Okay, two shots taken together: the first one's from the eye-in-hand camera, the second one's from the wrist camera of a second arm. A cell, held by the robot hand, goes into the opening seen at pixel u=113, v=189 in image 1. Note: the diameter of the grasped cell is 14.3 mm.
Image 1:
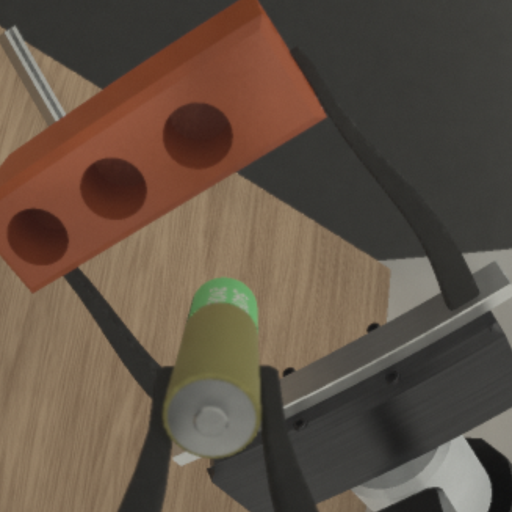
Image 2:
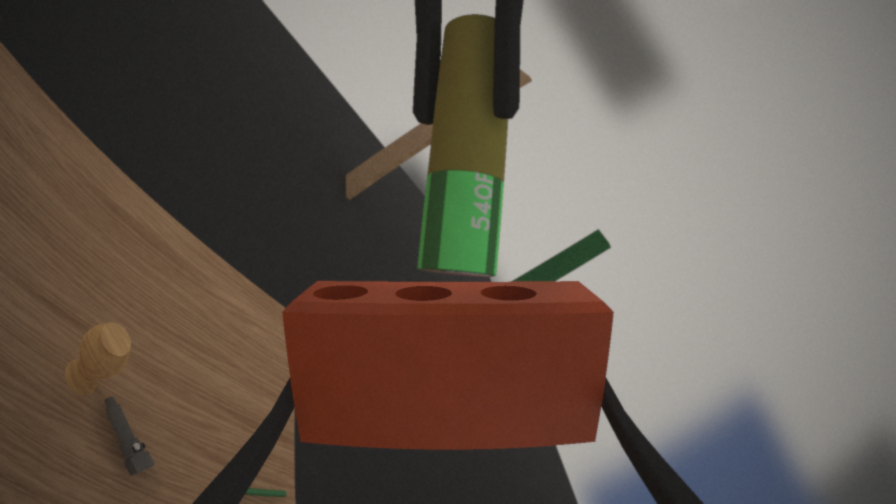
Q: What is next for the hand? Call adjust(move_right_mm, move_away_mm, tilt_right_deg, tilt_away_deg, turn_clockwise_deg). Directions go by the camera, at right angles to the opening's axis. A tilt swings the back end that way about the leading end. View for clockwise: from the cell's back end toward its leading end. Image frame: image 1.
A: adjust(-27.2, -18.8, 5, 14, 0)
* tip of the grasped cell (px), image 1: (224, 308)
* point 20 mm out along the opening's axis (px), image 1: (98, 231)
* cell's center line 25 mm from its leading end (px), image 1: (218, 353)
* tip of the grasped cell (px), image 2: (456, 273)
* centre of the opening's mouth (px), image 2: (423, 292)
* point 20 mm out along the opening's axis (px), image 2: (422, 216)
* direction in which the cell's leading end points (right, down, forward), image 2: [-0.10, 0.99, -0.07]
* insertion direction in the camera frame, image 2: [0.00, 0.99, 0.17]
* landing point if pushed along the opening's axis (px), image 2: (456, 337)
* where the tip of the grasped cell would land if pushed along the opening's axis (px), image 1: (223, 279)
